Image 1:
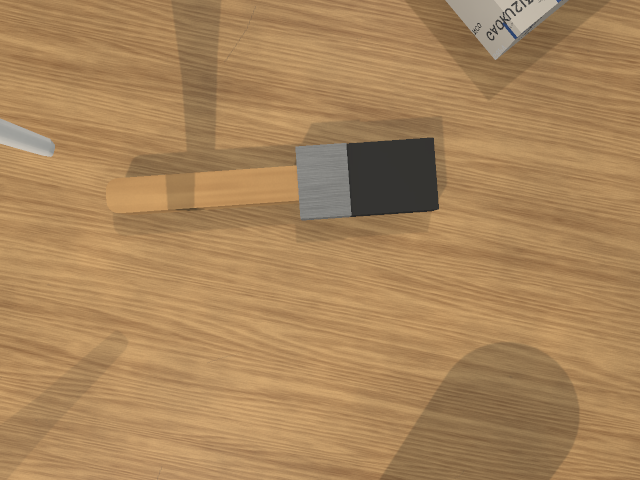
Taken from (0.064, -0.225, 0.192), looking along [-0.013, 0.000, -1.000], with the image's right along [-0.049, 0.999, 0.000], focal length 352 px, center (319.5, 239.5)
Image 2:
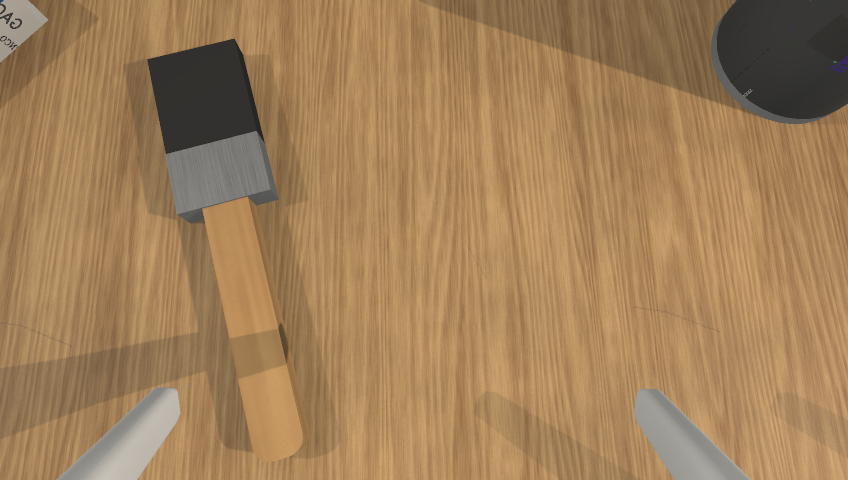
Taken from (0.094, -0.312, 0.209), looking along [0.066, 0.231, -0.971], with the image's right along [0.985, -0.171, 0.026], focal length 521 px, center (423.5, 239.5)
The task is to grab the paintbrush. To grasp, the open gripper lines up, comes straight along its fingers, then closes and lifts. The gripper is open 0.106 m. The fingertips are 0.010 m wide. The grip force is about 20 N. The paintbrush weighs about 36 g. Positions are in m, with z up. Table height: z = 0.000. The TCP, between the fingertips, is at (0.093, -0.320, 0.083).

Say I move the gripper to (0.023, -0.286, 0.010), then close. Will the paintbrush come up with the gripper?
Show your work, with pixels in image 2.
Open fingertips: (66, 327) and (352, 329)
Their height above the table: 0.010 m
Way in: clear.
The fingers overlap it by 0.005 m from their tips.
Width at the pads: 0.018 m
Once gripped, the pads press on it about 5° from head-on.
Weight: about 36 g
Center of mass: (230, 208)
The pads can hold that.
Answer: Yes.
